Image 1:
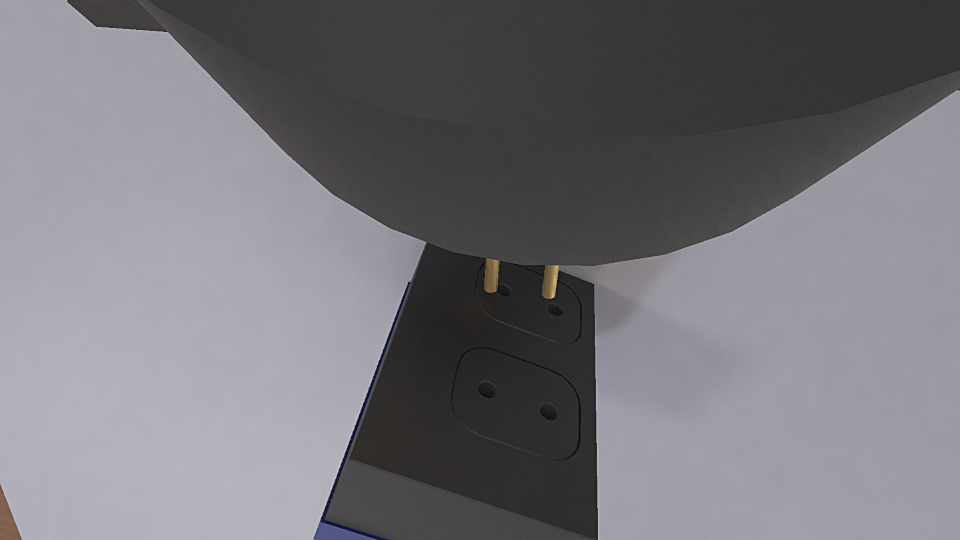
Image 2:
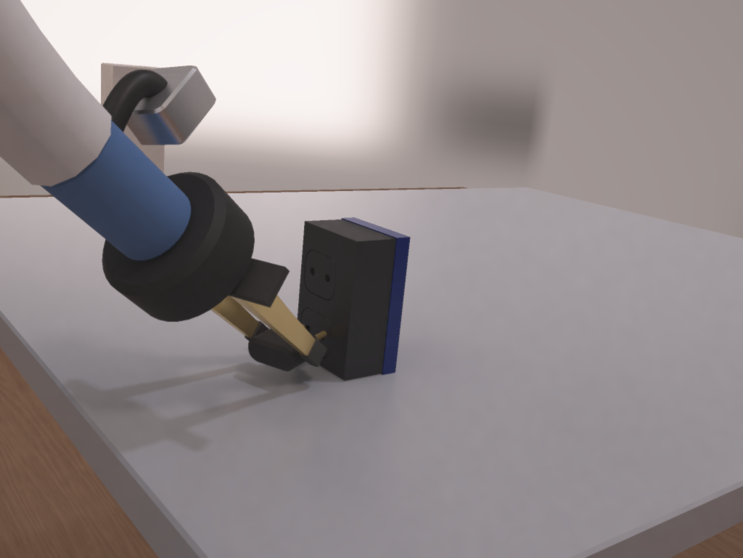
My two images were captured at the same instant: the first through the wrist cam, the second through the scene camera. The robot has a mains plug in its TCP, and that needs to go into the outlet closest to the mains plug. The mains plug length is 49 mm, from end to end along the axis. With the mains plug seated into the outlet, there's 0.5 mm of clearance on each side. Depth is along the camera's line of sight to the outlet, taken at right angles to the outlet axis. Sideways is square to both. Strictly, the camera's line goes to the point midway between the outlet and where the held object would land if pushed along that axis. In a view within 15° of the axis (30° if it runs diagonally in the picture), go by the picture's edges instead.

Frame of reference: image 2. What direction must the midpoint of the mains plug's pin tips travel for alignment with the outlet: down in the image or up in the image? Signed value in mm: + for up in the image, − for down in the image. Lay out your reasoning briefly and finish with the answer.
Tip at [314, 330], outlet at [314, 332]
Gap along the axis ≈ 4.8 mm
Pushed straight in, it lands at [319, 329]
Its miss has a component of 2.7 px up in the image
Scale that way ≈ 1.41 px/mm
Offset = 2.7 / 1.41 = 1.9 mm
=> -1.9
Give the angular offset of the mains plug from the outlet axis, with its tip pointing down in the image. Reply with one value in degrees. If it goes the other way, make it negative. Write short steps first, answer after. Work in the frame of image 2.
Tip at [314, 330]
30 mm back along its center line: [286, 345]
If it were straight, that would be at [277, 335]
The difference has a component of 11.2 px down in the image
At about 1.48 px/mm, that's 11.2 / 1.48 = 7.6 mm
Its rear end leans asin(7.6 / 30) = 15° that way, so its tip points up in the image
=> -15
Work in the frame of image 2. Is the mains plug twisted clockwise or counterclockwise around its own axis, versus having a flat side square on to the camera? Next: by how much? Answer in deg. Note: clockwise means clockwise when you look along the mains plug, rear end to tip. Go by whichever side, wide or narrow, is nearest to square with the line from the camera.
Clockwise, 36 degrees
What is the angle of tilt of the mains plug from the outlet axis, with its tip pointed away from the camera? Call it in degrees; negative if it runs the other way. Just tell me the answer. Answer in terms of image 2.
+14
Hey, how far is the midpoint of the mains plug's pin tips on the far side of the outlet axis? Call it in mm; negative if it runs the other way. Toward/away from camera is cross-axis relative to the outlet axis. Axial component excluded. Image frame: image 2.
-6.8
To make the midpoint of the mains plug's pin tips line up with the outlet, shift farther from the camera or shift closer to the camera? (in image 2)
Farther
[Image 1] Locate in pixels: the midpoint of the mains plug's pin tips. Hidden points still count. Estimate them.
[519, 293]
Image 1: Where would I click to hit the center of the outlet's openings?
[529, 299]
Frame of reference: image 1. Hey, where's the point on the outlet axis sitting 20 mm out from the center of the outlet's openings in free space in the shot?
[554, 258]
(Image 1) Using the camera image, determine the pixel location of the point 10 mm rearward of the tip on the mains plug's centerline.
[521, 267]
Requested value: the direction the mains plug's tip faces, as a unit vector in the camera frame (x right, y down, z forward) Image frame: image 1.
[-0.05, 0.85, 0.52]
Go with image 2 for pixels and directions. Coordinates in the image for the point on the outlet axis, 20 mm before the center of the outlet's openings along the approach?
[291, 336]
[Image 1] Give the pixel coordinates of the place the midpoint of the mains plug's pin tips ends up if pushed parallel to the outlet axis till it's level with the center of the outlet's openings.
[513, 302]
